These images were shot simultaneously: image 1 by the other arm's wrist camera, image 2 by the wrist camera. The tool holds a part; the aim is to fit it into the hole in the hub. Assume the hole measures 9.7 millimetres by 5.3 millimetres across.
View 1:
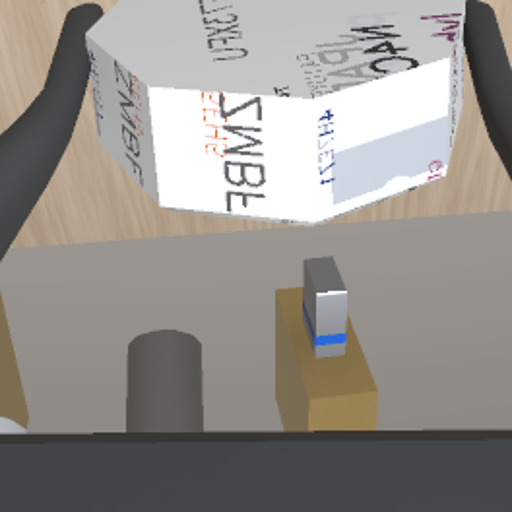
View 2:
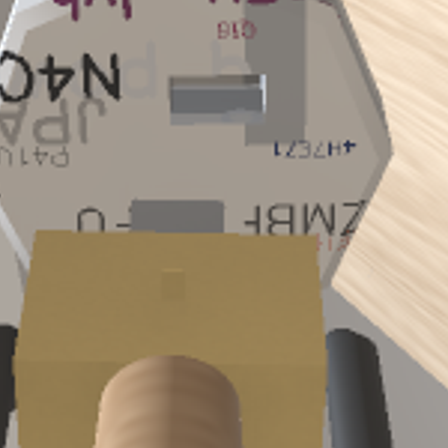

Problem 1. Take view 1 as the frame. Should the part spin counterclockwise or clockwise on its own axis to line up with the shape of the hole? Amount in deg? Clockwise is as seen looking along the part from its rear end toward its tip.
Counterclockwise, 2°
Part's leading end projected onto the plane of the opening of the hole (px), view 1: (321,130)
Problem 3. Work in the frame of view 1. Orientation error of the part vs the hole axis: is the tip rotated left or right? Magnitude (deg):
Right, 3°
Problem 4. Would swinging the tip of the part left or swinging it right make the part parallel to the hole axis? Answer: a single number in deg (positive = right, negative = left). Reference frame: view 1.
-3
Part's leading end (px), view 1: (325,274)
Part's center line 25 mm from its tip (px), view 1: (321,420)
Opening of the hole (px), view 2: (216,100)
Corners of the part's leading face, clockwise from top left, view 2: (134,199), (222,200), (221,238), (134,236)
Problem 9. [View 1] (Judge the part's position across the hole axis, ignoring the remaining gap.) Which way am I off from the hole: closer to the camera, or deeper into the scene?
Closer to the camera.
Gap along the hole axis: 21.7 mm
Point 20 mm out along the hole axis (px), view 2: (218,186)
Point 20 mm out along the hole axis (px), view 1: (337,246)
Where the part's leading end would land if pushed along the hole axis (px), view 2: (180,122)
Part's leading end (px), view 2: (178,218)
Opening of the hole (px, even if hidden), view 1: (334,115)
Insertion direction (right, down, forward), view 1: [-0.04, -0.90, -0.44]
